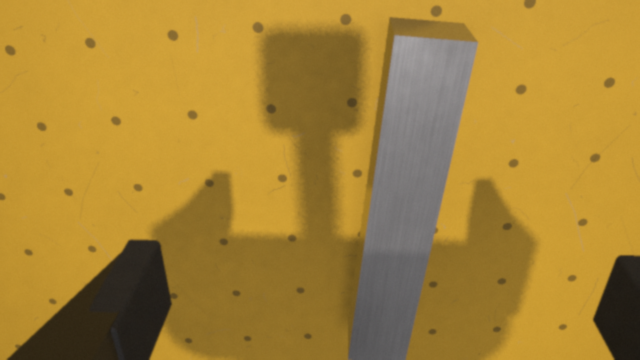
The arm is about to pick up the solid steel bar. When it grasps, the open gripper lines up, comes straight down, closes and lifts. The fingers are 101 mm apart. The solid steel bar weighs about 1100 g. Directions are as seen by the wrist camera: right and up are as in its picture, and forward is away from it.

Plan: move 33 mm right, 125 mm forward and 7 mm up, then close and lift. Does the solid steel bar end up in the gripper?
Yes.

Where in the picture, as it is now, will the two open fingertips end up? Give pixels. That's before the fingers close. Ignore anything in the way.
(313, 210) and (527, 217)

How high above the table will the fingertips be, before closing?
12 mm

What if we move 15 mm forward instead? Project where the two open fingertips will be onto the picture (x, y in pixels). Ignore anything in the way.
(185, 263) and (572, 276)

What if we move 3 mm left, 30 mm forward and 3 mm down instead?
(185, 266) and (533, 277)

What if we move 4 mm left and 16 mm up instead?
(150, 206) and (585, 219)

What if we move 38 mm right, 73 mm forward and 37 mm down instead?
(326, 337) and (599, 347)

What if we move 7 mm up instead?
(167, 242) and (602, 256)

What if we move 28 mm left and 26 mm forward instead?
(94, 257) and (450, 269)

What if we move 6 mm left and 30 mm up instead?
(139, 144) and (574, 155)
